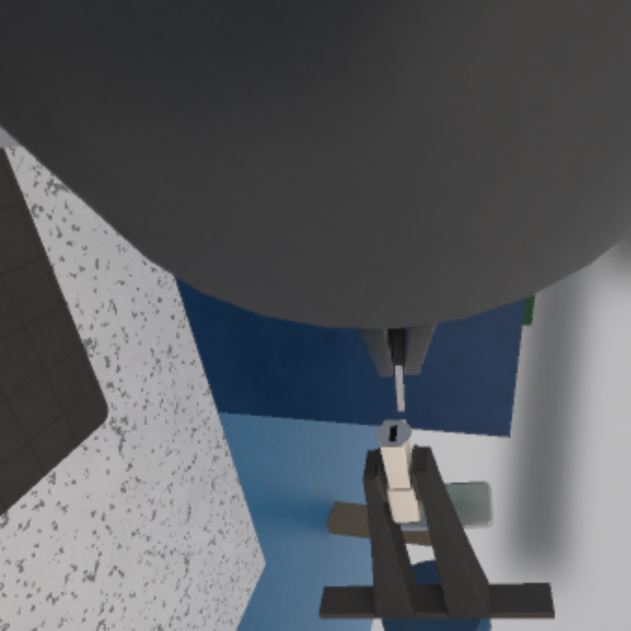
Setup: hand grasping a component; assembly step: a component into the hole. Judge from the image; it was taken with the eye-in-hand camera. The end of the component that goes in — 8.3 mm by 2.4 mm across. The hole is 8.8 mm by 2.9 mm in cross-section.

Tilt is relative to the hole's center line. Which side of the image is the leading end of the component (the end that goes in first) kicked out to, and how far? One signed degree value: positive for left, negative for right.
5.1°
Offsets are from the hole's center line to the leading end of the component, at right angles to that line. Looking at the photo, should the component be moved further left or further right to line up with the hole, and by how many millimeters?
Further left, 4.6 mm
